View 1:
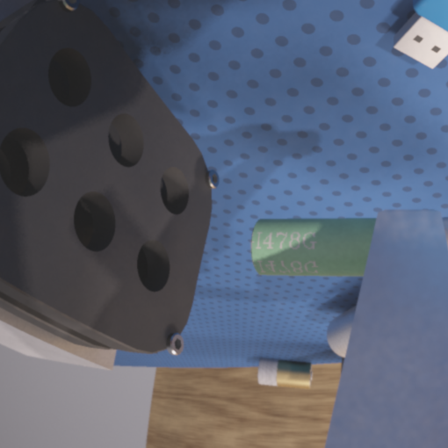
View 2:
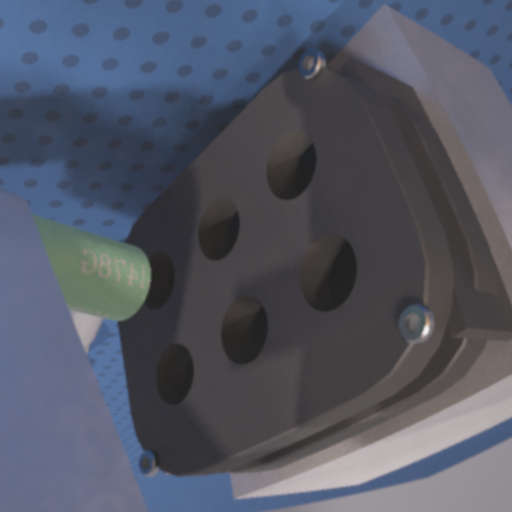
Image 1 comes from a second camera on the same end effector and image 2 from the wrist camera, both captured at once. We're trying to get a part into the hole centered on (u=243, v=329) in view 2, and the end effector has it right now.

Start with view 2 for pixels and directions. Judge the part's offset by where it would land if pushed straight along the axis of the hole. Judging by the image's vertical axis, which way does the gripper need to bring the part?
Down
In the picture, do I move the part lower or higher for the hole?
Move it lower in the picture.
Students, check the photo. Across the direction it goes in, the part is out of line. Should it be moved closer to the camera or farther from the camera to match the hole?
Farther
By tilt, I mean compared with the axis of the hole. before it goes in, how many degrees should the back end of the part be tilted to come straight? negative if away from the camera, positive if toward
-8.0°
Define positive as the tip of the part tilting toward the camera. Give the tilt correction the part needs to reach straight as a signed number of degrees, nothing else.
8.0
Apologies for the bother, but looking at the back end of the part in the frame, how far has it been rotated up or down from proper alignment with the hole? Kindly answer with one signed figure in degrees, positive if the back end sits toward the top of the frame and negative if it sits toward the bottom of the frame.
+5.0°
